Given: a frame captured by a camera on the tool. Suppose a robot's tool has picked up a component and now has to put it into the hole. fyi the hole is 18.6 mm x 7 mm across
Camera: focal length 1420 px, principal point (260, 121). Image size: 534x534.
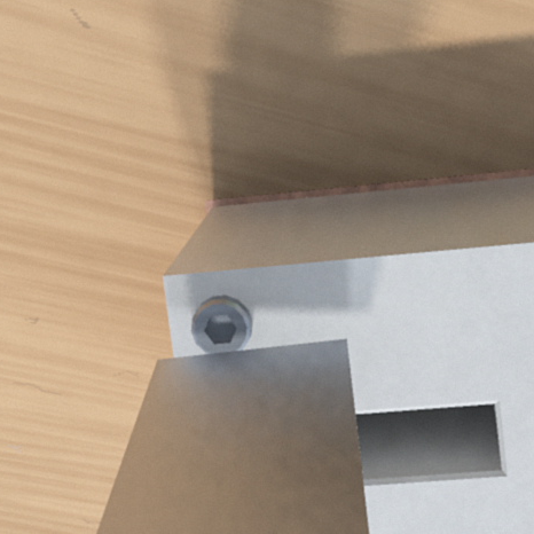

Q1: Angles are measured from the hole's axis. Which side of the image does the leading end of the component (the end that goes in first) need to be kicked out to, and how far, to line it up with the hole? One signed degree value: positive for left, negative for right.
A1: -4.8°
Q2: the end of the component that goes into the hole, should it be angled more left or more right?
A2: right
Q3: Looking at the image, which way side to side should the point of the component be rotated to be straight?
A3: Right
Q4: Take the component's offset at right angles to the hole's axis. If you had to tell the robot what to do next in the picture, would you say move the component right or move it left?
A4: I'd say move it right.
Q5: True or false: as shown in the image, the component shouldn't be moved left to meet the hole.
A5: True
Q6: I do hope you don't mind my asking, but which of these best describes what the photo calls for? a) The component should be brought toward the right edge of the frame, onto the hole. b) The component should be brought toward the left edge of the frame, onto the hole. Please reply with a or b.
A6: a
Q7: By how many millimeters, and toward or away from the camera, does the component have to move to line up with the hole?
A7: 6 mm away from the camera.
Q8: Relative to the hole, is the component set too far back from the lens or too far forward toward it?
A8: Too far forward toward the lens, 6 mm.
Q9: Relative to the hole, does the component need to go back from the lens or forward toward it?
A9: Back from the lens, 6 mm.
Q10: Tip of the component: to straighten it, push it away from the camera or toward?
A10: Toward
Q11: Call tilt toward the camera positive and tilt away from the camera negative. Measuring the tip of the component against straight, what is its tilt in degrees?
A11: -2.8°
